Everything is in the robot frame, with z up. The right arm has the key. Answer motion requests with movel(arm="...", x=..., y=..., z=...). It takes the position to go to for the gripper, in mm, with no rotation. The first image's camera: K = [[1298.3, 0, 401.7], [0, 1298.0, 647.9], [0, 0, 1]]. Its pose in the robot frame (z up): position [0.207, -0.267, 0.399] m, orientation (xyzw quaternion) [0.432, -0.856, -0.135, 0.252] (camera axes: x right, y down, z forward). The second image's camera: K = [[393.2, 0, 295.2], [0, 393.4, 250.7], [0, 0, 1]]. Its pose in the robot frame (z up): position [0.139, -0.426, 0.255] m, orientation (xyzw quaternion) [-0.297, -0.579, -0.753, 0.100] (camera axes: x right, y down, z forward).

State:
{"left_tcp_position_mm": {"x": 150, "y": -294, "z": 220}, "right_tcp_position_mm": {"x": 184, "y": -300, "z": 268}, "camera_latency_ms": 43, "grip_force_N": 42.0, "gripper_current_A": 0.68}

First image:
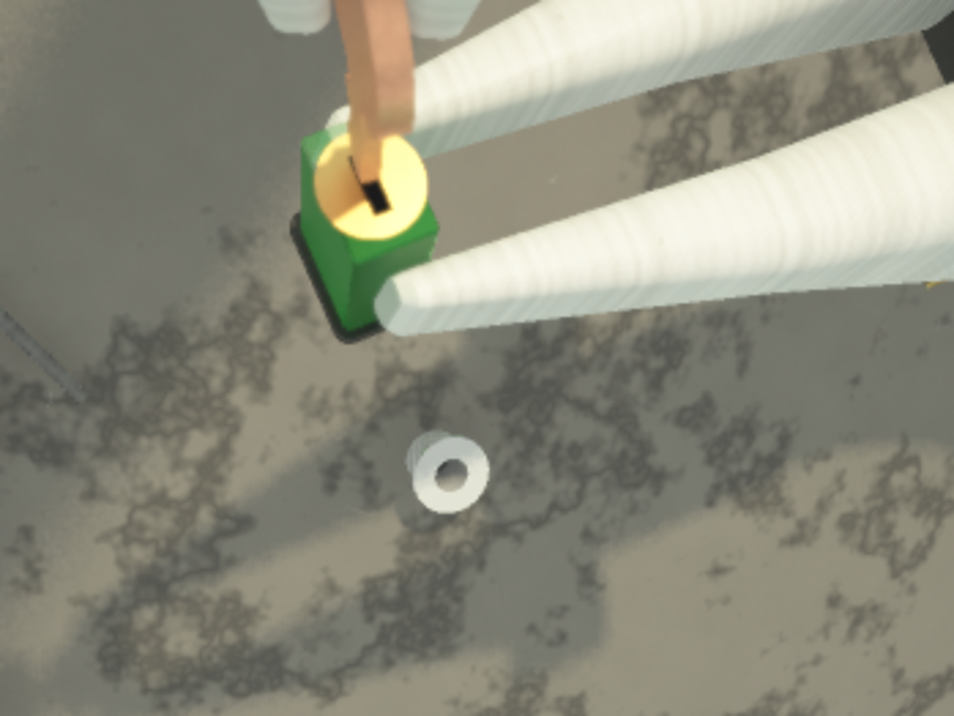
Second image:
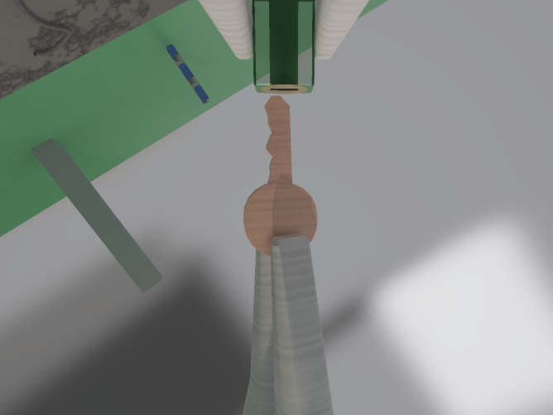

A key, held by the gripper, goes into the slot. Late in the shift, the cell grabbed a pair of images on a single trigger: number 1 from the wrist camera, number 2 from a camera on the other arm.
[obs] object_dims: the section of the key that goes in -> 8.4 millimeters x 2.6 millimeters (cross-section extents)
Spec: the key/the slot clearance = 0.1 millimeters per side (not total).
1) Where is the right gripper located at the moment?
{"x": 184, "y": -300, "z": 268}
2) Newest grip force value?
42.0 N
